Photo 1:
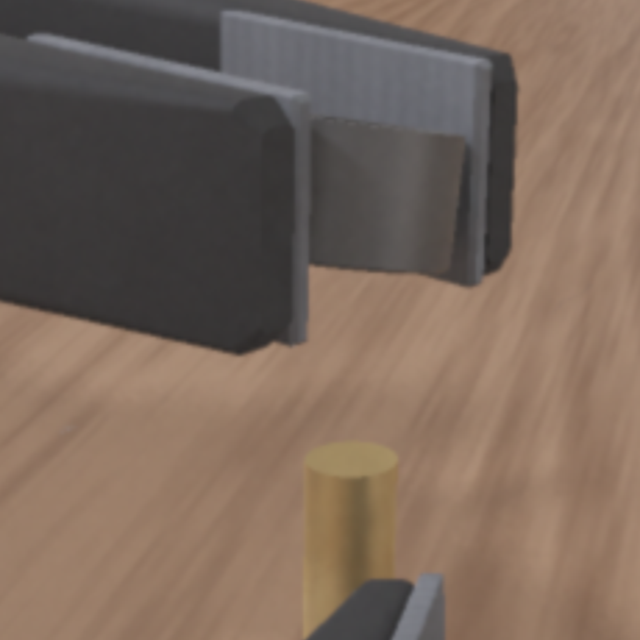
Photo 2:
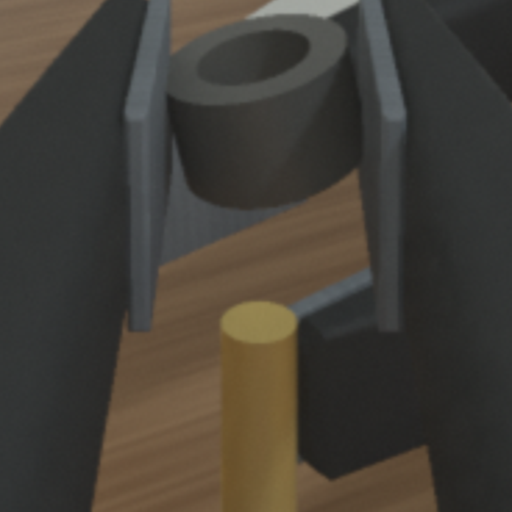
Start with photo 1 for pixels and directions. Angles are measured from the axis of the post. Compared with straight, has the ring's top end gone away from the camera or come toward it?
Away
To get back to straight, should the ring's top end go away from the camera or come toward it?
Toward
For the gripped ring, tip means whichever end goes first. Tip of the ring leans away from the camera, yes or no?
No
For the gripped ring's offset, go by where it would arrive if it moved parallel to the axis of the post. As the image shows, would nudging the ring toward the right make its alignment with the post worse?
No
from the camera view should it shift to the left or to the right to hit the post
to the right
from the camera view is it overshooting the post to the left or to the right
to the left
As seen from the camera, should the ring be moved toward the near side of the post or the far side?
far
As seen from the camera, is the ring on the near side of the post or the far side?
near
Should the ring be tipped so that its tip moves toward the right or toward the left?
Its tip should move toward the right.
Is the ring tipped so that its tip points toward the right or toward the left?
Its tip points toward the left.
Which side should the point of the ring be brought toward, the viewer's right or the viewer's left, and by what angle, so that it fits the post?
The viewer's right, 6°
